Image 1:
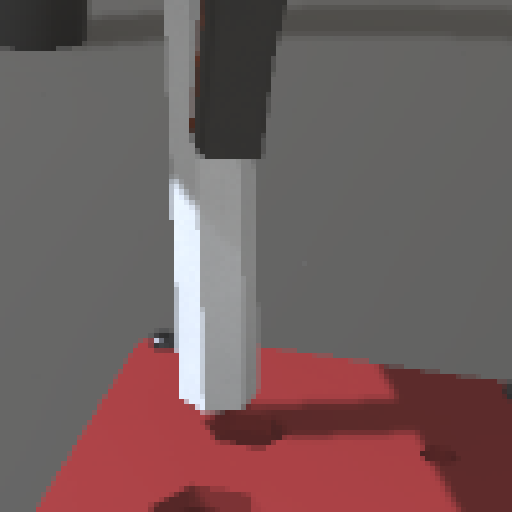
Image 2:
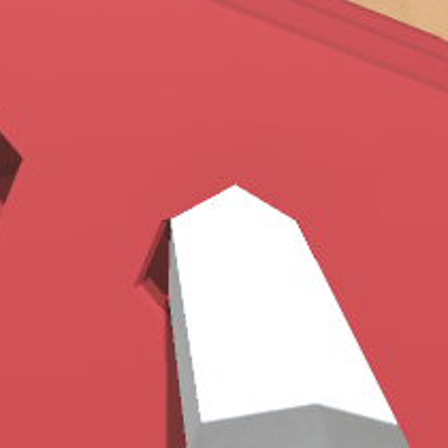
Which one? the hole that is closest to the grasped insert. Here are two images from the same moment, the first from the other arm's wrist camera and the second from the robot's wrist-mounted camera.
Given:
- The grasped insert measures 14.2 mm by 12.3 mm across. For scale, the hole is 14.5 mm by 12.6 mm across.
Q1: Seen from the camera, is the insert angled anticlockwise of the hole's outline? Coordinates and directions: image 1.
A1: Yes
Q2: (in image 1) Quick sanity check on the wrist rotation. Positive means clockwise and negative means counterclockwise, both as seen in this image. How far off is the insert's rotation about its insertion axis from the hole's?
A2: -20°
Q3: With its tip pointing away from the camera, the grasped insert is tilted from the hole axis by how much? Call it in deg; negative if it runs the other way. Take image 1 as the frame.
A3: -1
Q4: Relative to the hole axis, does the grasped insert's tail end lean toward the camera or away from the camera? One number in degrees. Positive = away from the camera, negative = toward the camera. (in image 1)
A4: +1
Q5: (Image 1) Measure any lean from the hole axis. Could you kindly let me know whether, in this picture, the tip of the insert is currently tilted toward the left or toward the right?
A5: The tip is tilted toward the right.
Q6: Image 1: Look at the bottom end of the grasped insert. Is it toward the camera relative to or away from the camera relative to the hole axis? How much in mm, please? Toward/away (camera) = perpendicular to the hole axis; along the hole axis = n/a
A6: away, 0.7 mm
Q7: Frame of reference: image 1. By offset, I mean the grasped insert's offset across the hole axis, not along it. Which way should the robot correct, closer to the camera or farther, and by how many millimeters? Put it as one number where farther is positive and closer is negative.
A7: -0.7 mm
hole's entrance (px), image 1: (246, 426)
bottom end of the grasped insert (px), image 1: (219, 396)
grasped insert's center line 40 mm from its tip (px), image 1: (213, 181)
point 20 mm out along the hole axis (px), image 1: (255, 325)
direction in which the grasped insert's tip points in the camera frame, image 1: [0.05, 0.94, 0.35]
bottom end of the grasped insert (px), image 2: (231, 254)
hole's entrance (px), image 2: (209, 277)
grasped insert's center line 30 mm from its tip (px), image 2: (279, 416)
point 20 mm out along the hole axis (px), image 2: (221, 389)
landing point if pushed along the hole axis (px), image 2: (228, 231)
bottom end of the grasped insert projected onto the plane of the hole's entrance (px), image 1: (217, 422)
